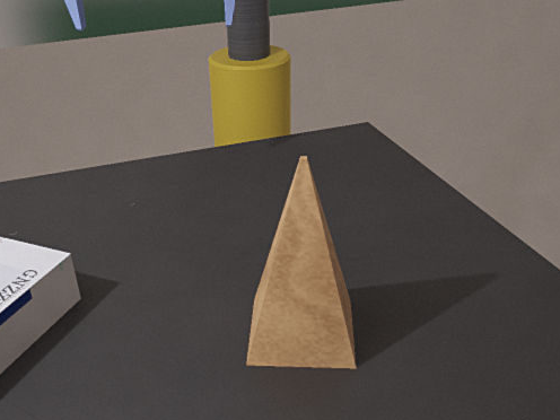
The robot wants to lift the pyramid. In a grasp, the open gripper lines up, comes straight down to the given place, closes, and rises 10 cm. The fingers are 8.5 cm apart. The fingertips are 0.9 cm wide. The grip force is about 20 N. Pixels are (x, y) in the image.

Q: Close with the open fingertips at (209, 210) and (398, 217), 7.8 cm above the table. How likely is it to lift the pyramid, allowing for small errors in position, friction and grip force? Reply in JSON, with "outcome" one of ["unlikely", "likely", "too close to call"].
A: {"outcome": "too close to call"}
